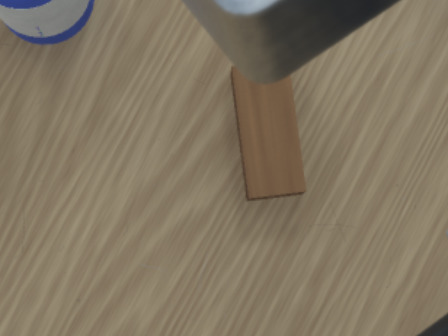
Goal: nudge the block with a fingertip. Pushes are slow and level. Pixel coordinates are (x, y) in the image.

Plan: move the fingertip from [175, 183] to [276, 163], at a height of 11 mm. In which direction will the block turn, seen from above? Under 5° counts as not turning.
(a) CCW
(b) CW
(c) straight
a
